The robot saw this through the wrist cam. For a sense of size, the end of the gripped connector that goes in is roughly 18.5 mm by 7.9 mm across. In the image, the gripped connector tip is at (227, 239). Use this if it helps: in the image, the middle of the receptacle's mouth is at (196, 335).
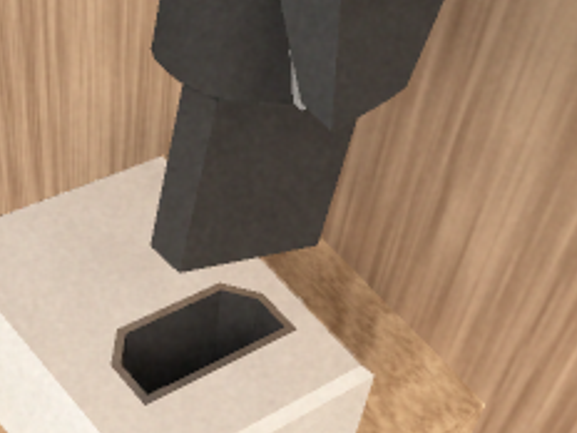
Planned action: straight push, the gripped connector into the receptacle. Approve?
No. Swing the gripped connector's rear end 6.1° left and 14.4° closer to the camera, pivoting on its leading end. Move the gripped connector 2 mm left and 2 mm closer to the camera. Then guide it straight in.

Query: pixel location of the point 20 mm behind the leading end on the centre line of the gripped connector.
(275, 51)

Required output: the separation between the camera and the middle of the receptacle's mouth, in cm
12.7 cm

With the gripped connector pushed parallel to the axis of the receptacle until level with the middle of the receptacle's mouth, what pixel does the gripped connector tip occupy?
(216, 327)
